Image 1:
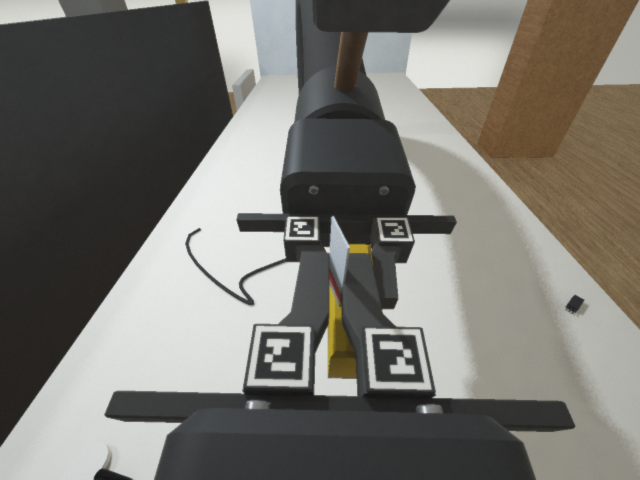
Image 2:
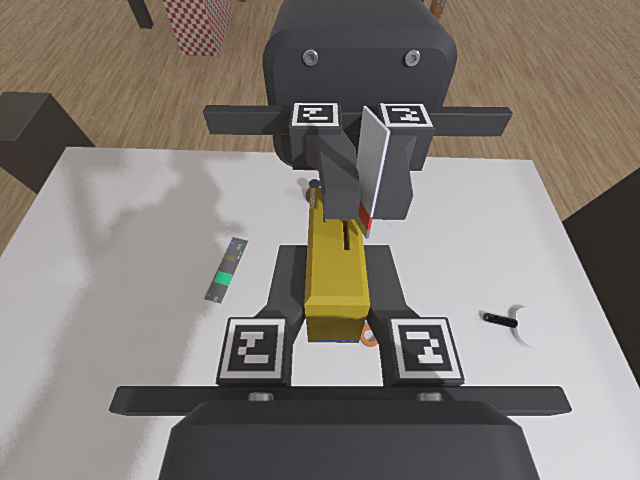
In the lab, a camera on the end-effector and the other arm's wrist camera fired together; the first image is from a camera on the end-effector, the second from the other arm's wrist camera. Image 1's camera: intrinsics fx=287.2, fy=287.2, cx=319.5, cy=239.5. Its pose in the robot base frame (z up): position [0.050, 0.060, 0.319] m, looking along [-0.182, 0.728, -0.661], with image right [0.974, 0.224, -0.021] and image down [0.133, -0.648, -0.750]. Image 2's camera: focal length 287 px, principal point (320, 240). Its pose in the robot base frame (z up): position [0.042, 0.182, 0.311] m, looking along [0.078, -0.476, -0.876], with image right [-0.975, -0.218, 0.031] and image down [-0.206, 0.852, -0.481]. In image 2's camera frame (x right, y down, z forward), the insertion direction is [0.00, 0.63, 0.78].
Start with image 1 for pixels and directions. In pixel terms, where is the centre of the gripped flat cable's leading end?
(334, 292)
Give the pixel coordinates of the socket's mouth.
(344, 291)
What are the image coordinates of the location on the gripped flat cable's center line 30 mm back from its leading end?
(338, 246)
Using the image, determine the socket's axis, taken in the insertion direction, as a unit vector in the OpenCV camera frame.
[-0.01, 0.62, 0.79]
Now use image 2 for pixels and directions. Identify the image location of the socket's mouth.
(345, 234)
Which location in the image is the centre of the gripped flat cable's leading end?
(359, 225)
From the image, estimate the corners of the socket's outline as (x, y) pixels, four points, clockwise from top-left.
(342, 219), (347, 219), (349, 249), (344, 249)
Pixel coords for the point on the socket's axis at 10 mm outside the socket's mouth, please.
(348, 212)
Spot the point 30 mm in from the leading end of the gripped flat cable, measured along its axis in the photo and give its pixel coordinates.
(371, 144)
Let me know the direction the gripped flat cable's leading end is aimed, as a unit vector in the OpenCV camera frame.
[0.00, 0.63, 0.78]
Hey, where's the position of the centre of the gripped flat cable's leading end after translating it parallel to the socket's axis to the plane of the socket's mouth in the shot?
(358, 229)
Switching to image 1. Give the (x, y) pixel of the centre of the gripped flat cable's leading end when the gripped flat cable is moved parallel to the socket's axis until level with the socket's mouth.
(334, 295)
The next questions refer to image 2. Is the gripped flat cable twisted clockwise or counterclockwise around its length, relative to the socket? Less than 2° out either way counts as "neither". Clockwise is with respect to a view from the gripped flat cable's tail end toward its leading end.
counterclockwise
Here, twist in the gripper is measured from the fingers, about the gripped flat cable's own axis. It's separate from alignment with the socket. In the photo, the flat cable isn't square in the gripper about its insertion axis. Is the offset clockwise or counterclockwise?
Counterclockwise
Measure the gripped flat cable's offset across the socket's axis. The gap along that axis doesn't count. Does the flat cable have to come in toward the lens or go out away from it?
in
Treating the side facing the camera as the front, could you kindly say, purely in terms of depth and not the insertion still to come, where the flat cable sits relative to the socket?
Behind it
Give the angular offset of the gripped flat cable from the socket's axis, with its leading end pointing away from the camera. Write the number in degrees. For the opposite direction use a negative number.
0
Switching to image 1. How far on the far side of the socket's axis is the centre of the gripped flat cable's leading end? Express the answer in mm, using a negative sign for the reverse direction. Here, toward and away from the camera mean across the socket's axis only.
-3
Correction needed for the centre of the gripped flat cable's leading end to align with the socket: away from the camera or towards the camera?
away
